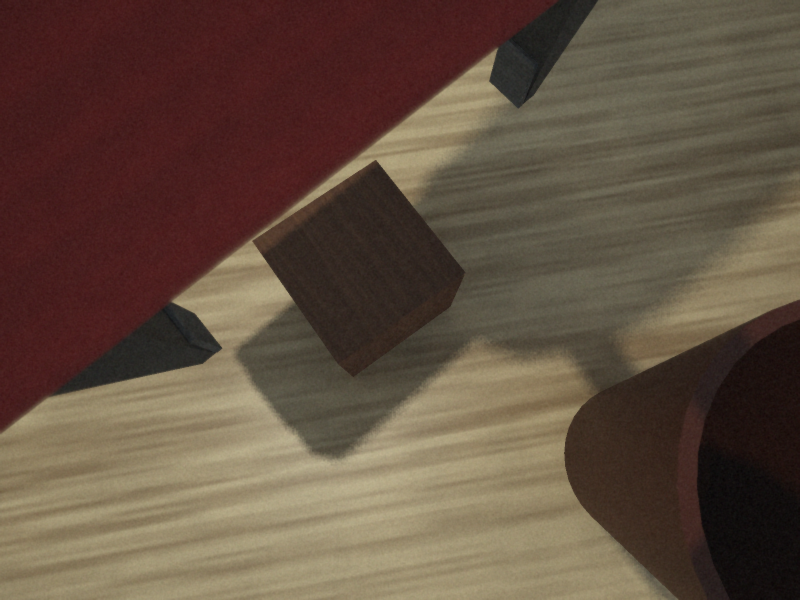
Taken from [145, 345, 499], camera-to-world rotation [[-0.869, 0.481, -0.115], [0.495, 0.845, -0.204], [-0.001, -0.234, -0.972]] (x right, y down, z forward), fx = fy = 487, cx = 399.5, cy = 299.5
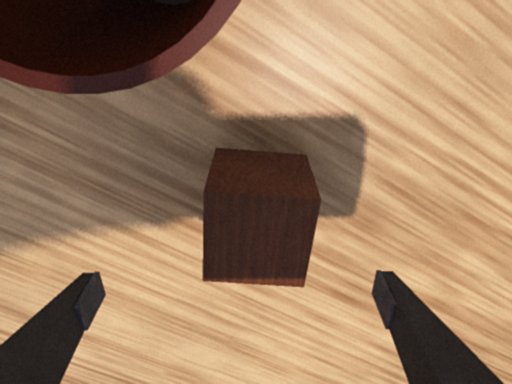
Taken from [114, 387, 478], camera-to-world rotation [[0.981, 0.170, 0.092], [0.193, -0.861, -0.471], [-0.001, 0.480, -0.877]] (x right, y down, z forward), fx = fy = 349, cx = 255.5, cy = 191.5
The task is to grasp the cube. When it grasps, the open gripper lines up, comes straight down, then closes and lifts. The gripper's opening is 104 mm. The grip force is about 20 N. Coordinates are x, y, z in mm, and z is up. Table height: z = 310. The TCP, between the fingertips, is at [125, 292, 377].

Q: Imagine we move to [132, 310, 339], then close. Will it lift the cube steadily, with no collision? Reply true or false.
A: true

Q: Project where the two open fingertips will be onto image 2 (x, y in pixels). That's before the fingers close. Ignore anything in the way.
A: [148, 198] and [375, 197]

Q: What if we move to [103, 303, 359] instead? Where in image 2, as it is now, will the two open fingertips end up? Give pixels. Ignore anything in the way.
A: [63, 224] and [318, 222]

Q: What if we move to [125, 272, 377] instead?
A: [103, 320] and [356, 319]

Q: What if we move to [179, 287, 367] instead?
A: [238, 294] and [480, 293]

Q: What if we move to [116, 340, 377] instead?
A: [70, 166] and [397, 164]

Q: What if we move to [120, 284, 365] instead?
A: [101, 275] and [346, 274]

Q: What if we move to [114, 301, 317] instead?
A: [124, 185] and [324, 184]

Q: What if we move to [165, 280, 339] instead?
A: [210, 259] and [415, 258]

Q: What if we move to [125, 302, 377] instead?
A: [102, 265] and [382, 263]
